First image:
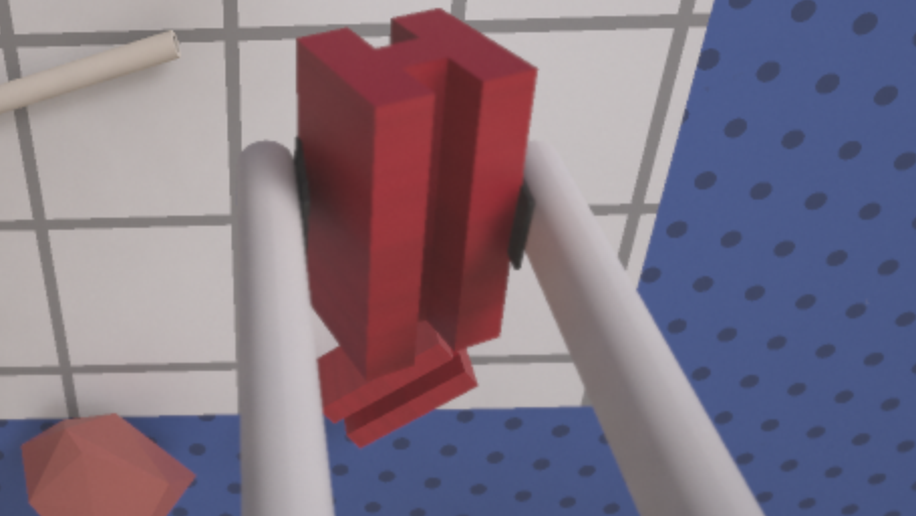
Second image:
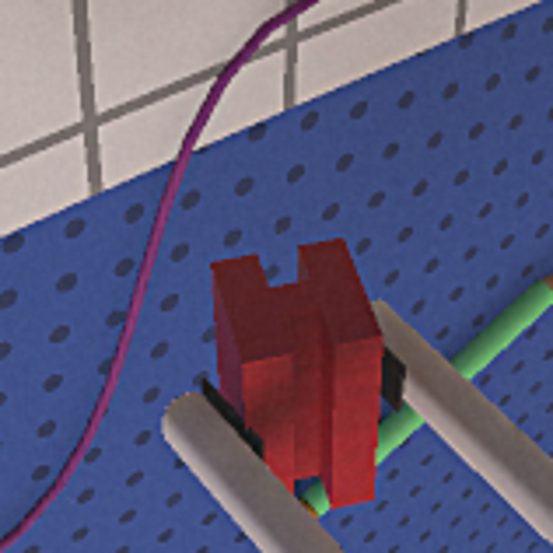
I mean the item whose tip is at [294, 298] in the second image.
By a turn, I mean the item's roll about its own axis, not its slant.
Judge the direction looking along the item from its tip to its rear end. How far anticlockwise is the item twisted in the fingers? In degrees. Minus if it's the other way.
-21
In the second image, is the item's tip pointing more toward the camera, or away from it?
toward
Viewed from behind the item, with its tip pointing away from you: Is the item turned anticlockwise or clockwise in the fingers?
anticlockwise
